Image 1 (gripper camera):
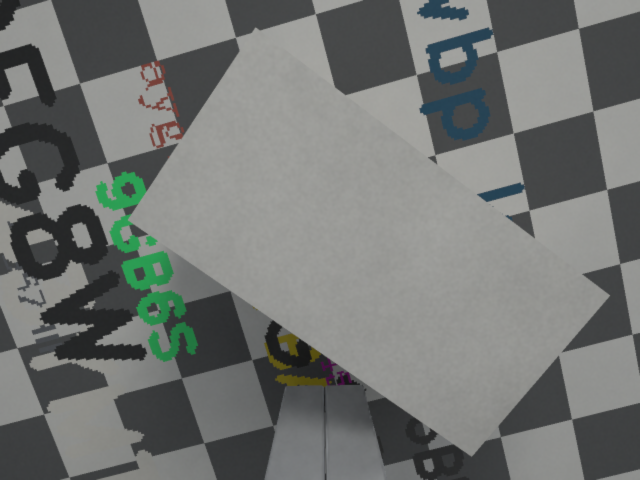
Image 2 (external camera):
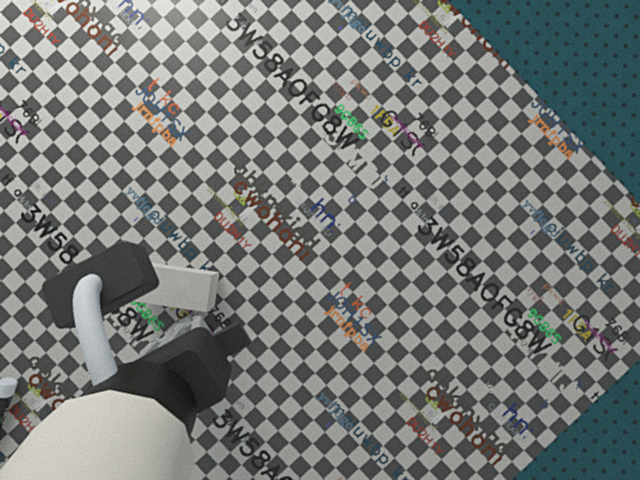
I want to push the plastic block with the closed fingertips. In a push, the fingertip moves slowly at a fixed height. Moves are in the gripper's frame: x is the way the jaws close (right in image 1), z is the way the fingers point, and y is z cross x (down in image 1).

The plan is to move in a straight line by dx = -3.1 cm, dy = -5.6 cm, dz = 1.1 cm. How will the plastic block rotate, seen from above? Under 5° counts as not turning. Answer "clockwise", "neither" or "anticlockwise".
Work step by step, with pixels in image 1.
The push goes from (325, 431) to (150, 144).
In image 1, it goes mostly up.
The center of mass is at (364, 242). Projected to the push's height, it's at (362, 238).
The push's line passes left of the center of mass.
Pushing up, left of the center of mass, turns it clockwise.
Answer: clockwise

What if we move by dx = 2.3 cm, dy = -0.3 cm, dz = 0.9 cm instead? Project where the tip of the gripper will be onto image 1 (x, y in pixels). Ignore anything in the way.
(430, 388)
